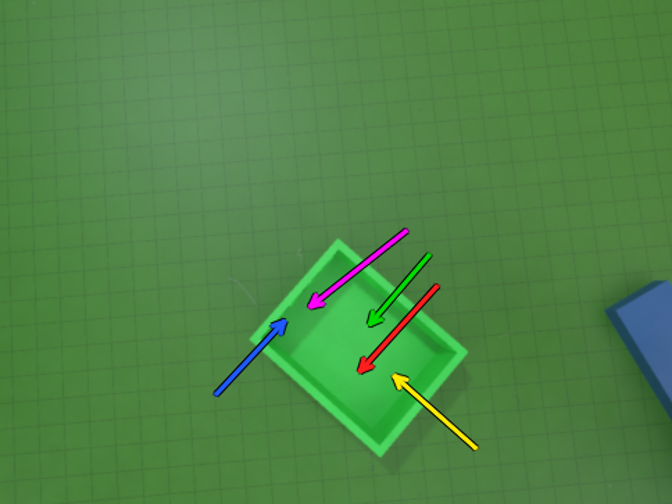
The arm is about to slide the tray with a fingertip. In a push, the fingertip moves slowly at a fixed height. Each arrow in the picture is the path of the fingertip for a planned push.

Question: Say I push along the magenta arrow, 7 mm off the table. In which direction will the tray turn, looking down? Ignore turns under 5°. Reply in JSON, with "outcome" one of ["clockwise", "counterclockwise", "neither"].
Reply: {"outcome": "counterclockwise"}

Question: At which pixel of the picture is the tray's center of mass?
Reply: (355, 342)

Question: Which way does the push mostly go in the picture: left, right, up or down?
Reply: left

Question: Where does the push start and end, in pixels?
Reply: From (406, 230) to (310, 306)
